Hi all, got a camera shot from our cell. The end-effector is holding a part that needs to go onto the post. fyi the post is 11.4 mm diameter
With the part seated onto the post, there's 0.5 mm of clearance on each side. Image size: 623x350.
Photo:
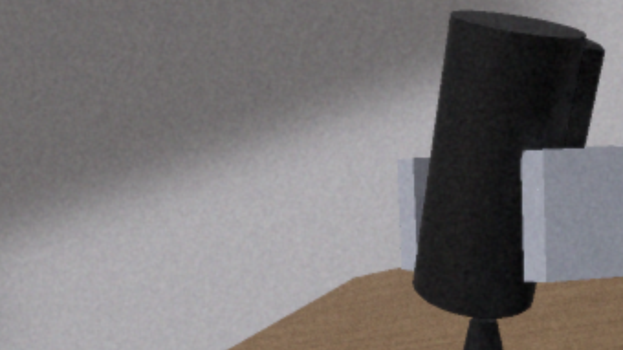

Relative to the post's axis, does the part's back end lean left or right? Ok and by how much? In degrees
9° right

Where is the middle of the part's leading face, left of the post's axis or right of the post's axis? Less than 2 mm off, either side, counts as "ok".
ok

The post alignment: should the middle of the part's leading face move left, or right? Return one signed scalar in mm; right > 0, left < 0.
1.4

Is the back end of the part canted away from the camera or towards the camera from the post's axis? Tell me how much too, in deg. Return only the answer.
13° towards

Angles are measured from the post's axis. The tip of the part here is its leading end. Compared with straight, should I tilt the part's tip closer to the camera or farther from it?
Closer to the camera.

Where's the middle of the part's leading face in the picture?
(472, 292)

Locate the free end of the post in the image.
(483, 319)

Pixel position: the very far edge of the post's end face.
(483, 317)

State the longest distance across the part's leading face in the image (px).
121

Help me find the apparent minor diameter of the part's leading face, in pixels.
49

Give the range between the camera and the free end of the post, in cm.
11.2 cm

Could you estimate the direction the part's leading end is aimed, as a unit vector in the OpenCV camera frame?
[-0.14, 0.91, 0.39]

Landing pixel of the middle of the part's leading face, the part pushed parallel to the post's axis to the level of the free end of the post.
(472, 322)

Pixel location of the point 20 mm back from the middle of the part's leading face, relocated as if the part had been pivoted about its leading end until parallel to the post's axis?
(473, 127)

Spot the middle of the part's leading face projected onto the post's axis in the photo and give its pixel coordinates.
(483, 290)

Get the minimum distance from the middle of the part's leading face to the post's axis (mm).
1.8
